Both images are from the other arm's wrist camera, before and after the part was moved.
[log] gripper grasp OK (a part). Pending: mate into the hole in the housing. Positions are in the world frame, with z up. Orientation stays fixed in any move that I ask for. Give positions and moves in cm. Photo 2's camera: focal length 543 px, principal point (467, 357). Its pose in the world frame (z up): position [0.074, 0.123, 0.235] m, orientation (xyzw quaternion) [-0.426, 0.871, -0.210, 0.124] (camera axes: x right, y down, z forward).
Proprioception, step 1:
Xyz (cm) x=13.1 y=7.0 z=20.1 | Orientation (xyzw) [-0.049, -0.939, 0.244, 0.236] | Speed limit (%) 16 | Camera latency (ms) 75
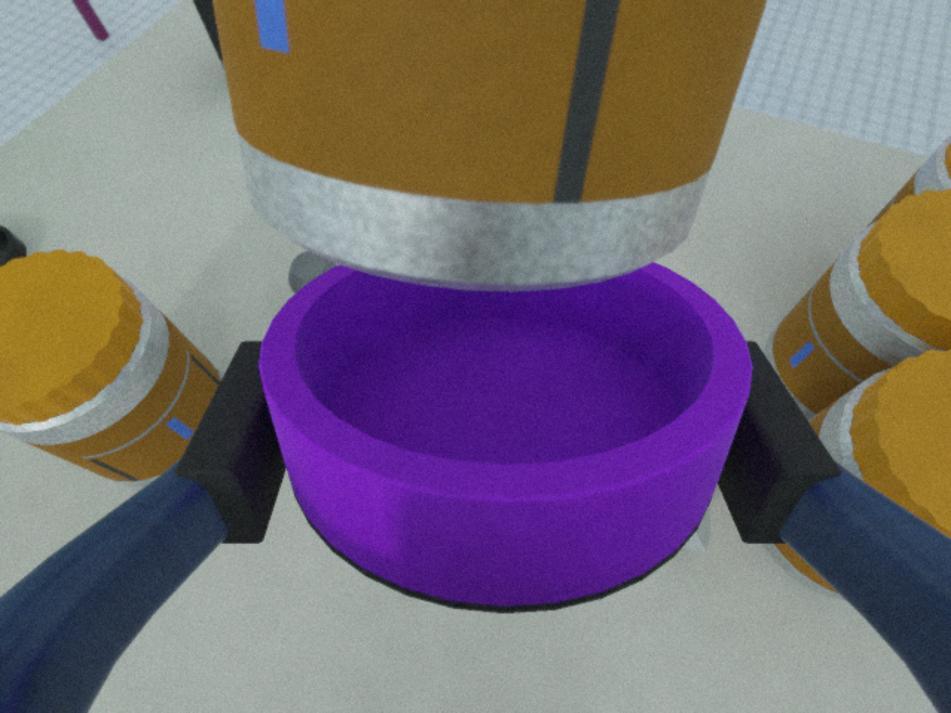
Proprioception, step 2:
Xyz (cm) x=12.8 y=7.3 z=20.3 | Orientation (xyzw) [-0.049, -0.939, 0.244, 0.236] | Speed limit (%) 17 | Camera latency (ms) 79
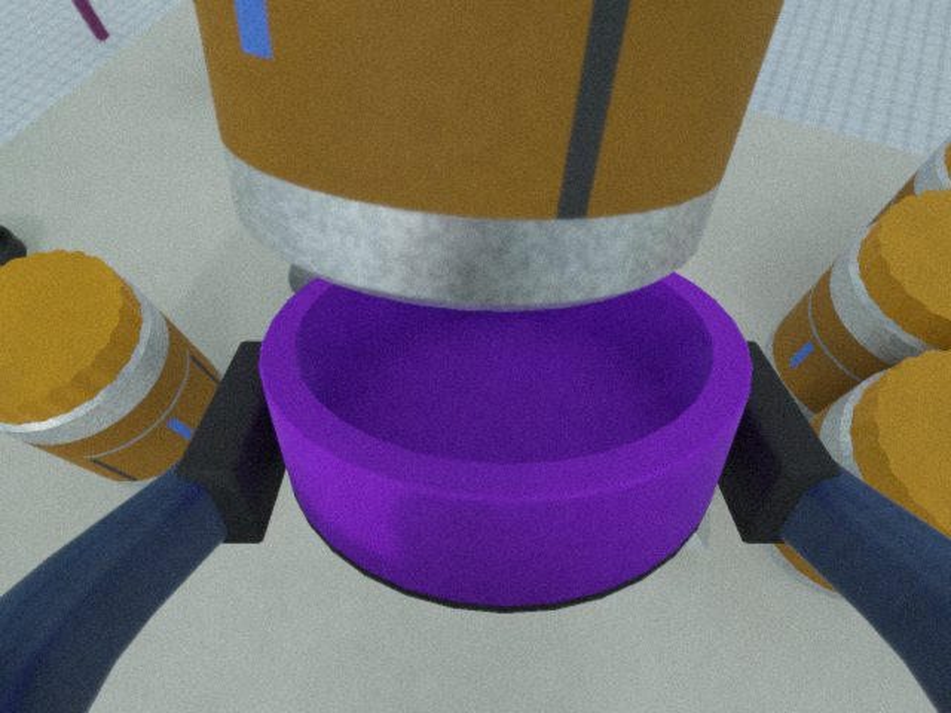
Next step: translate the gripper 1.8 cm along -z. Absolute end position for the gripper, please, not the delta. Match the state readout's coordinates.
x=12.8 y=7.3 z=18.5
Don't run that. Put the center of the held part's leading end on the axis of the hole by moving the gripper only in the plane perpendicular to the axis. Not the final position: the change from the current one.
x=-0.2 y=-0.5 z=-0.1
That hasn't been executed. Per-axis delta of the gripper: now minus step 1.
x=-0.3 y=0.3 z=0.2
